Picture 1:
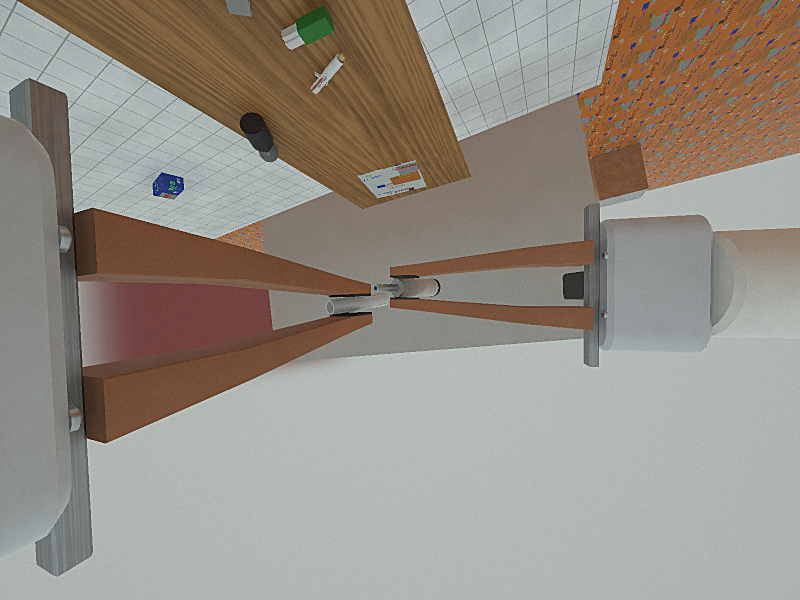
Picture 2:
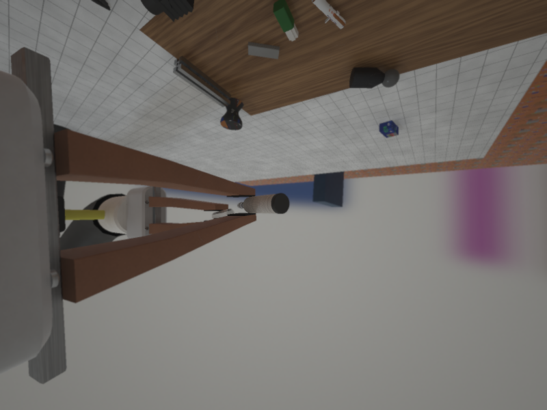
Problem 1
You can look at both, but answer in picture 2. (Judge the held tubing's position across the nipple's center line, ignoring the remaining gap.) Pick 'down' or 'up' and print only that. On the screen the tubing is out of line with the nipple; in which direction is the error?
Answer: down
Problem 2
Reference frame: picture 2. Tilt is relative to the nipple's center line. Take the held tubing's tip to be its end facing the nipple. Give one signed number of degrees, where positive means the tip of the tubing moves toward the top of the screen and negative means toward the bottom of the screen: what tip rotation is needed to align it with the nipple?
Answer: -4.8
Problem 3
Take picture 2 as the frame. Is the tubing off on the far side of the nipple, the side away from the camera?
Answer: No
